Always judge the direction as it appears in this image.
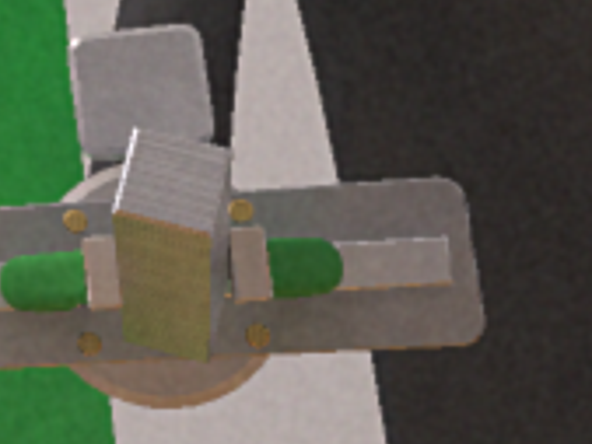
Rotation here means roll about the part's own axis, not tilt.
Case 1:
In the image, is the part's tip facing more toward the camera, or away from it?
toward
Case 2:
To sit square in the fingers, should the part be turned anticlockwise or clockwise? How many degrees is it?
20° anticlockwise
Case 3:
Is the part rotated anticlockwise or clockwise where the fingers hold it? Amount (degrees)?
20° clockwise
